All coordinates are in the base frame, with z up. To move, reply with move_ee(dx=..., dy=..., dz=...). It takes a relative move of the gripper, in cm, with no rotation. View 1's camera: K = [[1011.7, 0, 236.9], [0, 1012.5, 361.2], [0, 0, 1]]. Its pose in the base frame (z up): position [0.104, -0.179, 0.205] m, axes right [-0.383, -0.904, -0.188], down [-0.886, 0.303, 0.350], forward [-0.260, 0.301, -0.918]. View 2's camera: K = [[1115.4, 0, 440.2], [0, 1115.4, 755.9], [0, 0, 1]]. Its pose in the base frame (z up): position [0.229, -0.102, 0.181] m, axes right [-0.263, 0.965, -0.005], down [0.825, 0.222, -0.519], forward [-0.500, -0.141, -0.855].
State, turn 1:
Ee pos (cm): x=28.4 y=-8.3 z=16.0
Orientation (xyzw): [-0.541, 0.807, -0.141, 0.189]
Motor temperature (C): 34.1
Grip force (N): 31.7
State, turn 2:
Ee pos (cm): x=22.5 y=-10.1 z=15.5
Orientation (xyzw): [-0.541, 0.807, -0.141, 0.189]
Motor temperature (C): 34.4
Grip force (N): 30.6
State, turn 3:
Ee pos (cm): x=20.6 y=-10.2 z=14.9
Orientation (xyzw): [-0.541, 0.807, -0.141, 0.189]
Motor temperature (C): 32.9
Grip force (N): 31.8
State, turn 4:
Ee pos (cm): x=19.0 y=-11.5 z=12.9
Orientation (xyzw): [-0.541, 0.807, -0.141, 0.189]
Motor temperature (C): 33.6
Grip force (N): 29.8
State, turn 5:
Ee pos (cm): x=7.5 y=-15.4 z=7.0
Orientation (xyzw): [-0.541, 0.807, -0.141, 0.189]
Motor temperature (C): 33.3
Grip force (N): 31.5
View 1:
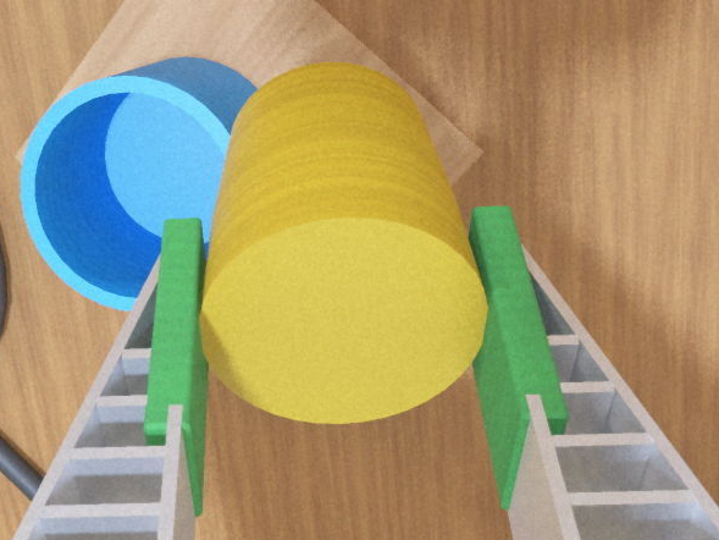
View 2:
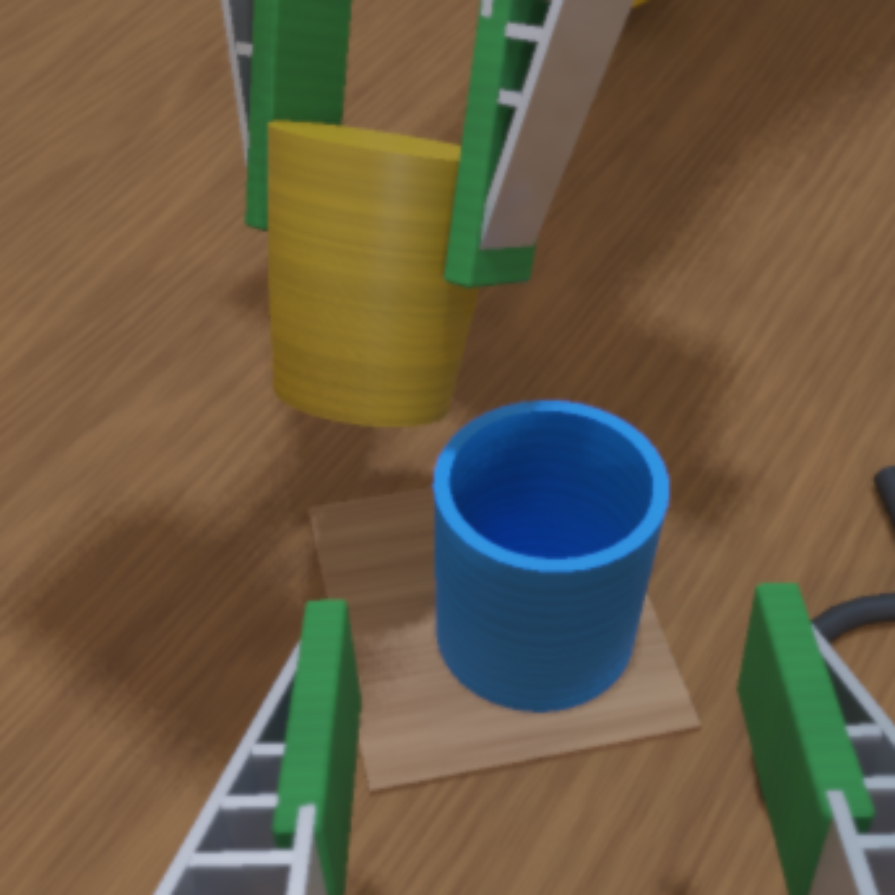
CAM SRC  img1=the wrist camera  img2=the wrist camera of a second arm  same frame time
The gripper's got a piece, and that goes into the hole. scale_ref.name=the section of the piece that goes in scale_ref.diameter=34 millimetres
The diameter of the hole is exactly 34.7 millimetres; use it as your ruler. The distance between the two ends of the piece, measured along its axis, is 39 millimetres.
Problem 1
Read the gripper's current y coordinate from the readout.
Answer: -15.4 cm
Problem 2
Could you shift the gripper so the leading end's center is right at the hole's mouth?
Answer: move_ee(dx=0.4, dy=3.4, dz=-0.7)
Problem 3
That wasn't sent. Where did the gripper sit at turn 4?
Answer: x=19.0 y=-11.5 z=12.9
